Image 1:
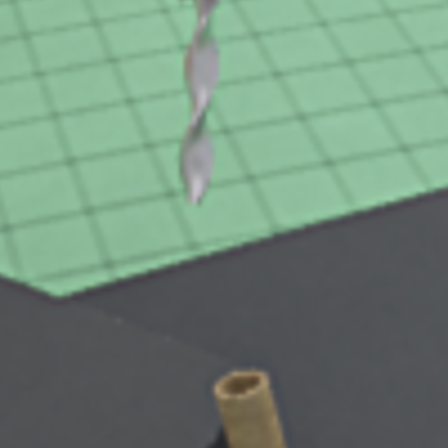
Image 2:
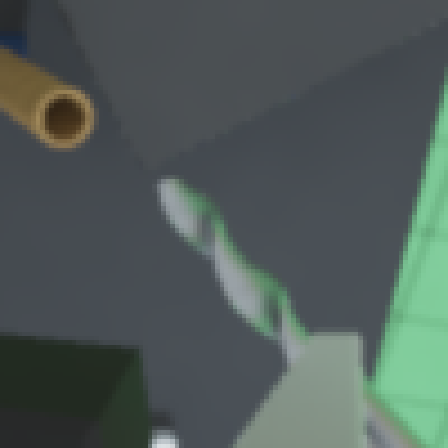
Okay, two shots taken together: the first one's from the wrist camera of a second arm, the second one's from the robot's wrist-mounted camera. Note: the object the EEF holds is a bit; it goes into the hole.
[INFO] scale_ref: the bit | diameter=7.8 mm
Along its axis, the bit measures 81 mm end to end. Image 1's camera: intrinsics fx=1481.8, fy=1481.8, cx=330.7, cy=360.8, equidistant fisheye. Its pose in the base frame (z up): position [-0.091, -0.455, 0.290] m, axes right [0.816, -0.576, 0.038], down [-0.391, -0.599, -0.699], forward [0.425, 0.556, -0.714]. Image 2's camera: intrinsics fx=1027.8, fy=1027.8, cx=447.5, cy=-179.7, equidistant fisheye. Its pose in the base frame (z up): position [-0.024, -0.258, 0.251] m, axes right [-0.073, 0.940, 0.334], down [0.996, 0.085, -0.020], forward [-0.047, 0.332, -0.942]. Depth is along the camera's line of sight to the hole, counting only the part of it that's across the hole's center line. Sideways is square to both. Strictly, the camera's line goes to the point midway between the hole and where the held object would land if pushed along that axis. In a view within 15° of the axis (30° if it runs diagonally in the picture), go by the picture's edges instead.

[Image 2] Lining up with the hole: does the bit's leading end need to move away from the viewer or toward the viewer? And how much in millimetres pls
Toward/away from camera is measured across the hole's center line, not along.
3.4 mm toward
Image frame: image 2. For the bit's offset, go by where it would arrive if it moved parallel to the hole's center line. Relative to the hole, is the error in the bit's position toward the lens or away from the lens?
Away from the lens
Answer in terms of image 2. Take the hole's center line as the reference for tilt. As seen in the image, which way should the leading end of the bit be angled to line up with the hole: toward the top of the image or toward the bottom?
bottom
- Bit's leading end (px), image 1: x=193, y=201
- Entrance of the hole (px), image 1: x=240, y=384
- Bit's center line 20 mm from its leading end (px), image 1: x=199, y=108
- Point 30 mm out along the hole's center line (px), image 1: x=208, y=264
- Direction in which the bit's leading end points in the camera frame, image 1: [-0.07, 0.96, 0.28]
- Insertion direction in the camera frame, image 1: [0.21, 0.86, 0.46]
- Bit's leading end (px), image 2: x=177, y=189
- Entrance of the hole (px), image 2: x=64, y=118
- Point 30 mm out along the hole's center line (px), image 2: x=126, y=158
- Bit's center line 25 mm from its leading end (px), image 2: x=252, y=287
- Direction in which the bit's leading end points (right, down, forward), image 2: [-0.62, -0.33, 0.72]
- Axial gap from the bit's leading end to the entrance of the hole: 43.6 mm
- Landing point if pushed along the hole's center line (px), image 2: x=77, y=126
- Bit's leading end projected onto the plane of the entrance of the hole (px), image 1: x=241, y=377
